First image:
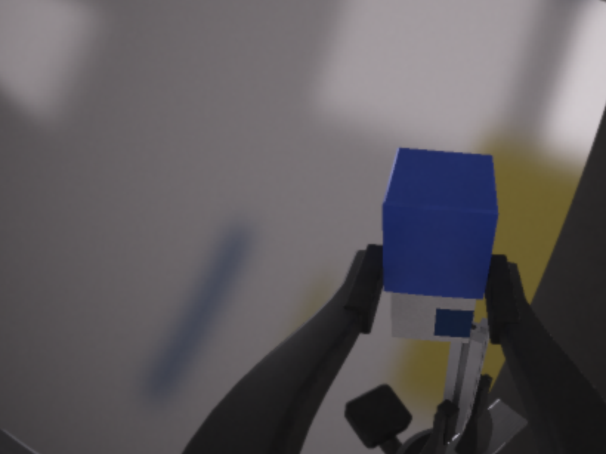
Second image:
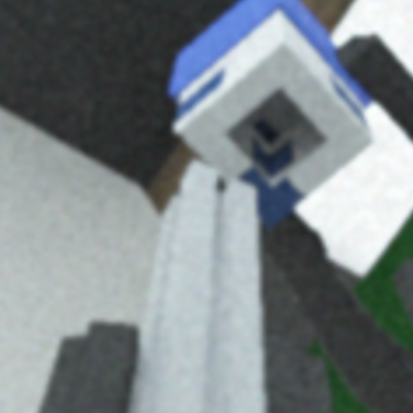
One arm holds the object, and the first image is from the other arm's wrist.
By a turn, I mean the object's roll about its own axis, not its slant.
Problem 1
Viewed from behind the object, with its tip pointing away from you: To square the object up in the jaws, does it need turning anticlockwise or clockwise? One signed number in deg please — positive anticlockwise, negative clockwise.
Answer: 22
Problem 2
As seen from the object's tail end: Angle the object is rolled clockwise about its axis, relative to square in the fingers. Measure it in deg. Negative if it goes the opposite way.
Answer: 22
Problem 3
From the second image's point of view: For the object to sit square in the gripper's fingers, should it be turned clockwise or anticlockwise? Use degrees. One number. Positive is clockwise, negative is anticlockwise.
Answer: -22
